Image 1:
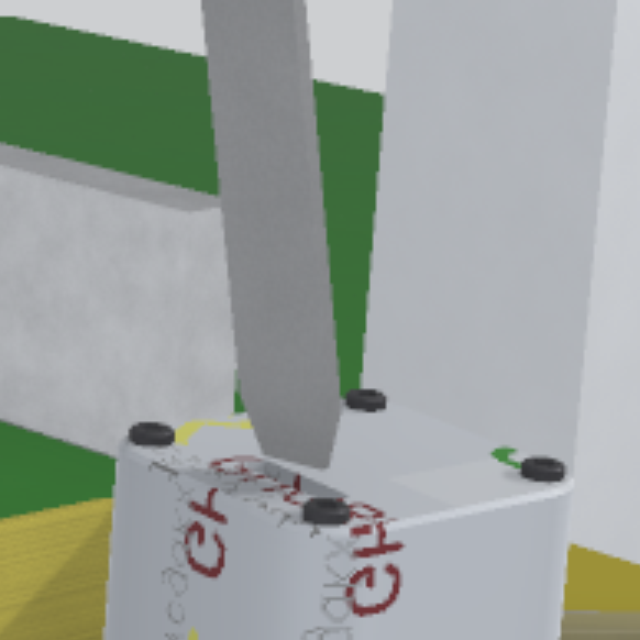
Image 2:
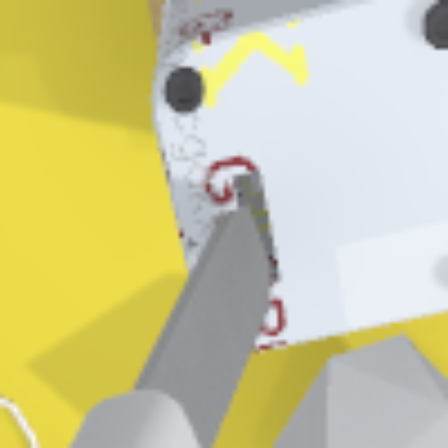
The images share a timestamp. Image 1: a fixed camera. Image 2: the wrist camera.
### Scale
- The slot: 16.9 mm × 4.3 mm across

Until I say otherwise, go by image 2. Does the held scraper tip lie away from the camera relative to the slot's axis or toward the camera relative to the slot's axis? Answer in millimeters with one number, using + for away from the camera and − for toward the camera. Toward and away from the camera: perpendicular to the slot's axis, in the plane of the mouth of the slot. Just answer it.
0
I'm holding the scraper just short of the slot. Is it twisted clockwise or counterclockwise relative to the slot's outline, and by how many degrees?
Counterclockwise, 11 degrees.
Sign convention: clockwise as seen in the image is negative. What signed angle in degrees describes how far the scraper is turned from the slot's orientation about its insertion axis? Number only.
11
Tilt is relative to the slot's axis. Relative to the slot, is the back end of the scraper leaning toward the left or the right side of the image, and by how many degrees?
Toward the left side, 11 degrees
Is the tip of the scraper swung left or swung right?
It's swung right.
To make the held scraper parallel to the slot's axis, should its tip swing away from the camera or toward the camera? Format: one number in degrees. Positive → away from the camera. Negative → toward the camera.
+1
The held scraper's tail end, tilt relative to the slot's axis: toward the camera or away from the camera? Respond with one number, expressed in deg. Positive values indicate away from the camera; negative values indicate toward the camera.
+1
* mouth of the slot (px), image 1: [293, 480]
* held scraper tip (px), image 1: [295, 461]
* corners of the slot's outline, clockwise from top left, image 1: [238, 464], [265, 459], [350, 496], [323, 501]
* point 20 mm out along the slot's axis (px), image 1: [306, 324]
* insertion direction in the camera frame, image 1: [-0.08, 0.99, 0.15]
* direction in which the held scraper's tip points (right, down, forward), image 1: [0.07, 0.96, 0.26]
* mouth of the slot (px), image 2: [256, 230]
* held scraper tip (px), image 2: [256, 237]
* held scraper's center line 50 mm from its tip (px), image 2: [180, 405]
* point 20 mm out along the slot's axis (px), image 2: [256, 287]
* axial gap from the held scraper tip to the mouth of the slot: 2 mm
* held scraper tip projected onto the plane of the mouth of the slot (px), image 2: [256, 231]
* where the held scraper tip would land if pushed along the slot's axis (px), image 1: [294, 480]
